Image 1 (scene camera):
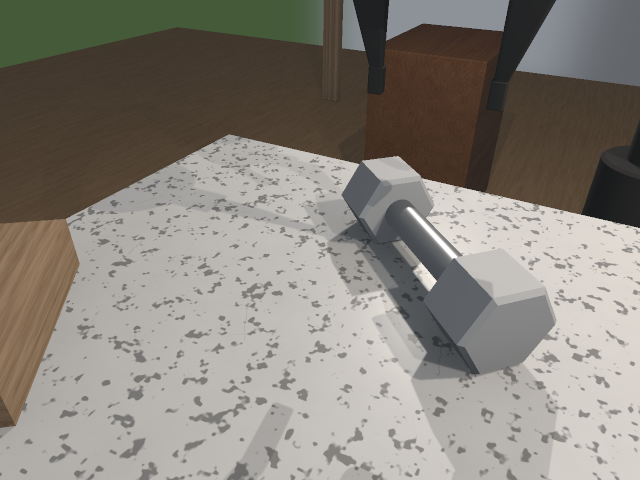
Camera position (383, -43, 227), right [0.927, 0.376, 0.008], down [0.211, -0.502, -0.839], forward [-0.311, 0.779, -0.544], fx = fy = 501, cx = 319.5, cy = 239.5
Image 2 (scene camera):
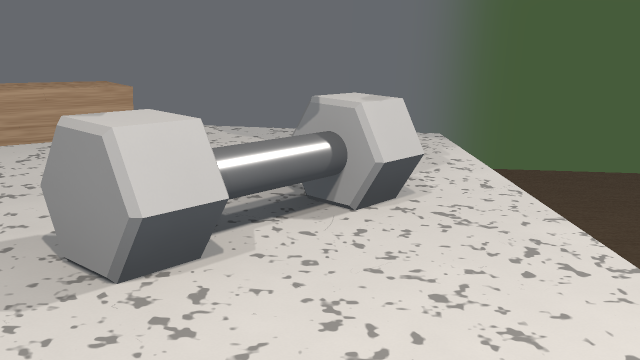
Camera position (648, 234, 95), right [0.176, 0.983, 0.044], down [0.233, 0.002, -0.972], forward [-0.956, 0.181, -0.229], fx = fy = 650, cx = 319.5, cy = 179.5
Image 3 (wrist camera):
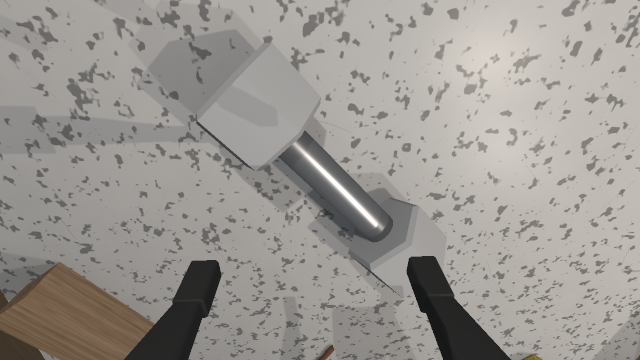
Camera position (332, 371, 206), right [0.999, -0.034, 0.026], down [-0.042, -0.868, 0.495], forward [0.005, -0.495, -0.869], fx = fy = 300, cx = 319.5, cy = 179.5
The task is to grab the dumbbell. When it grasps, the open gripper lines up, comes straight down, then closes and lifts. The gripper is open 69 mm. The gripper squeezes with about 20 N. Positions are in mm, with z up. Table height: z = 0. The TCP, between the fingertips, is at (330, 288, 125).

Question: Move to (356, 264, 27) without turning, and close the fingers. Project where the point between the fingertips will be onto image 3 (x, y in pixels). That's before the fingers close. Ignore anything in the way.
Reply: (352, 183)

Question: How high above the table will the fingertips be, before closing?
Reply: 27 mm

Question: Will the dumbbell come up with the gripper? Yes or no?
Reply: No

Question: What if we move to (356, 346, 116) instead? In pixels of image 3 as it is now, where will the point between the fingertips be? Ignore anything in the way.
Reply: (394, 99)

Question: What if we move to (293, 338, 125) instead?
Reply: (177, 145)
